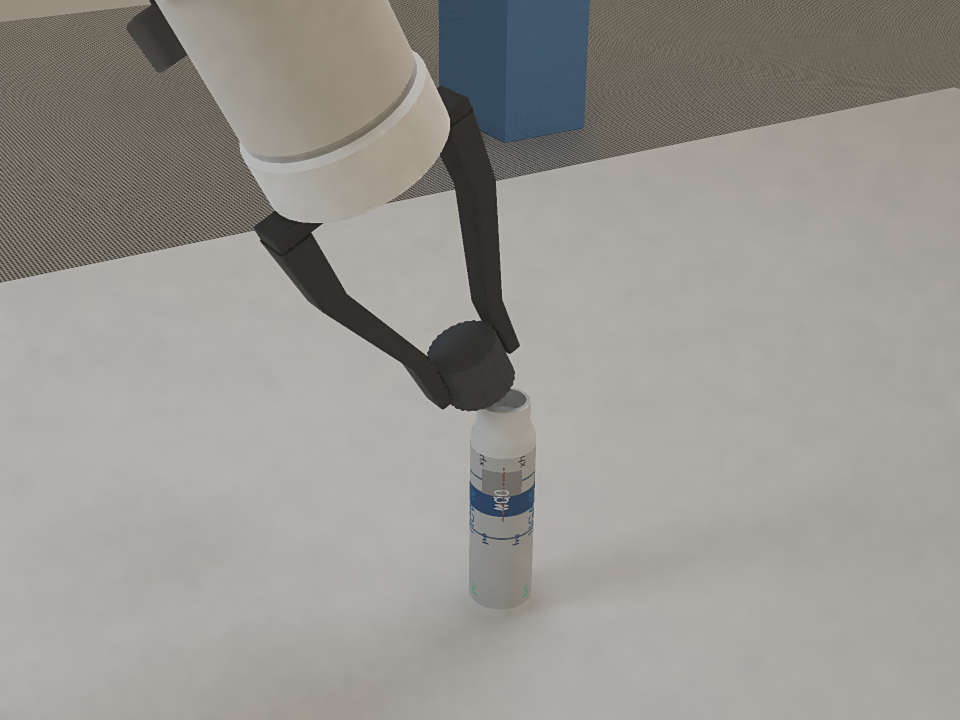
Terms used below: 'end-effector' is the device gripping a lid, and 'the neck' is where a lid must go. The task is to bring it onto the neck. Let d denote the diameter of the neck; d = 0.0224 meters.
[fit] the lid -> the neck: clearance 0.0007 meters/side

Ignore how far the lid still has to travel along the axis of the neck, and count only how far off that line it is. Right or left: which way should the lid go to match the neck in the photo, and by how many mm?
Right, 9.5 mm
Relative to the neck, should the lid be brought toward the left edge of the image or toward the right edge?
It should be brought toward the right edge.
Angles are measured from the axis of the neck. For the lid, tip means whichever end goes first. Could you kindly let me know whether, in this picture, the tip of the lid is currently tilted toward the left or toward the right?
The tip is tilted toward the right.
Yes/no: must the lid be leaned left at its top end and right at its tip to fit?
no
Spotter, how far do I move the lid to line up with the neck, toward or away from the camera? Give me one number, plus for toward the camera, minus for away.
-6.5 mm
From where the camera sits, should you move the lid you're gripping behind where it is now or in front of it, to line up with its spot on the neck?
Behind
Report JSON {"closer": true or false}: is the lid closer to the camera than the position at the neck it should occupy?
{"closer": true}
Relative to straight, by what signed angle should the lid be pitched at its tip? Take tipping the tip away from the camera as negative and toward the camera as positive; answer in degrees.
+16°
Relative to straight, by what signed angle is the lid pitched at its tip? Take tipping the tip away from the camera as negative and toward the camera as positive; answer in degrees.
-16°
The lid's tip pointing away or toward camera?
away
